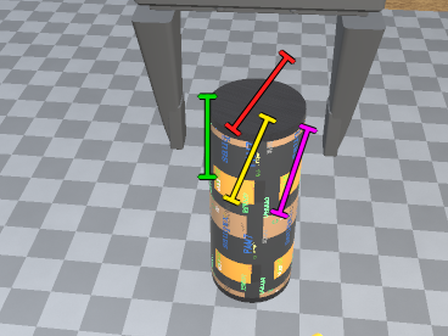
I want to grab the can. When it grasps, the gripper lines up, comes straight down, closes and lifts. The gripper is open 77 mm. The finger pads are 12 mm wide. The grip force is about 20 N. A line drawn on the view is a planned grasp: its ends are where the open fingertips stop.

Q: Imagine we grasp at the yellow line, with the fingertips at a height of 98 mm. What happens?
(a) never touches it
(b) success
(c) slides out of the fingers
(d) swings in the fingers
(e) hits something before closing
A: b
